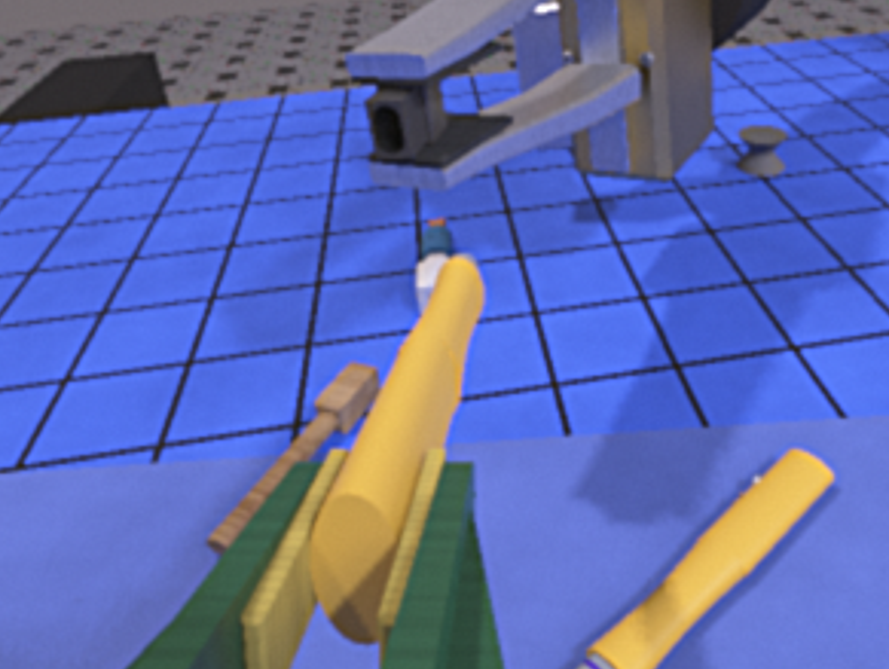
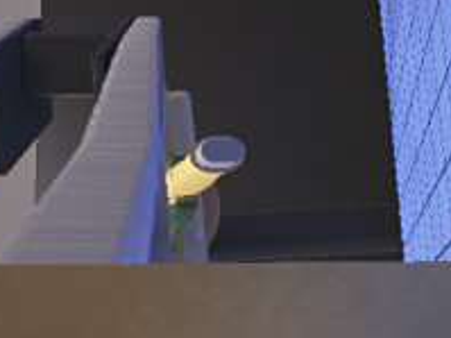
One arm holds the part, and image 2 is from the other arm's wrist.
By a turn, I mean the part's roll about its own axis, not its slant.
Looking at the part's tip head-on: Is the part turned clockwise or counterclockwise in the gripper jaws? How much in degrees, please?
6 degrees clockwise

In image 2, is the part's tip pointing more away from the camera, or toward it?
toward

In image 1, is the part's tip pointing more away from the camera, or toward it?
away
